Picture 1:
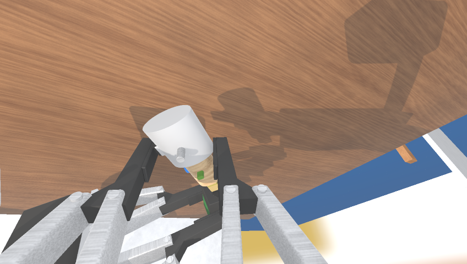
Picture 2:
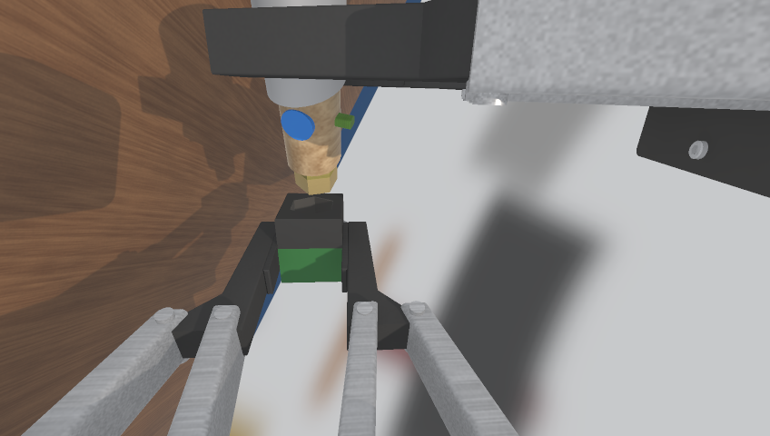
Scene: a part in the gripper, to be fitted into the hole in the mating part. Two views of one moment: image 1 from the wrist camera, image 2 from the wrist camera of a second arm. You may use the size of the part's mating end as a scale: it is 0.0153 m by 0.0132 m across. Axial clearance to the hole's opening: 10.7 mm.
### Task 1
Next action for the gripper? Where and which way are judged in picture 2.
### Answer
Swing the part's back end 22° farther from the camera, pivoting on its tip. Roll it 17° counterclockwise, as seen from its back end. Shift the part 2.2 mm left and 4.0 mm farther from the camera. Then slide it straight in.
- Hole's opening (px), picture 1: [219, 189]
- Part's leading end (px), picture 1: [215, 183]
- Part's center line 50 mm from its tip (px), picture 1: [185, 143]
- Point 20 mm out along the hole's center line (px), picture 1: [218, 171]
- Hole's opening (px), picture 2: [312, 204]
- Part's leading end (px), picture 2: [317, 182]
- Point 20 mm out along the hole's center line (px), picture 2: [309, 155]
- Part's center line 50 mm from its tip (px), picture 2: [305, 36]
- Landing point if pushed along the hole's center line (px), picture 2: [318, 208]
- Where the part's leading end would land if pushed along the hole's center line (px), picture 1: [216, 192]
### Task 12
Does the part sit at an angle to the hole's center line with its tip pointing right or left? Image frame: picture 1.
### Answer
Right
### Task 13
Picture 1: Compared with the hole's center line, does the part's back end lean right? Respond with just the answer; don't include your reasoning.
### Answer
No
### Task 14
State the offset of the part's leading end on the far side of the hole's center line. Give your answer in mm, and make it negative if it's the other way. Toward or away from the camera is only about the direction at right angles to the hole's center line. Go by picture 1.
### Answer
-3.6
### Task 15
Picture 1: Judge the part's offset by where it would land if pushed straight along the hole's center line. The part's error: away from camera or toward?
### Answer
Toward the camera.
